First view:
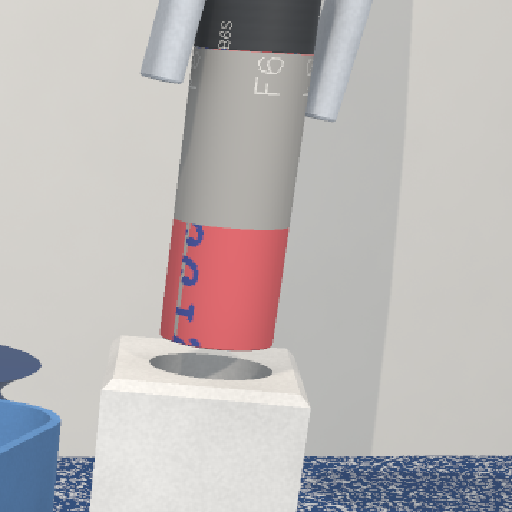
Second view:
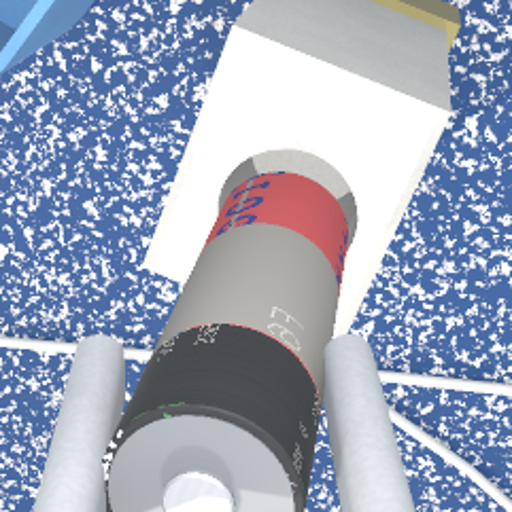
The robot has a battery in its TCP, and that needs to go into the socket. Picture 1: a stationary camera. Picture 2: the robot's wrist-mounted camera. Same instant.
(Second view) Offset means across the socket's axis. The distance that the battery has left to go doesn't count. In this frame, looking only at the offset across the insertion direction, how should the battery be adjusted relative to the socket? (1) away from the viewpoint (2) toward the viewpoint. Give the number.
2
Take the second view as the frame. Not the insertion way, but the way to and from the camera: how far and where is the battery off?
0.9 mm too far from the camera
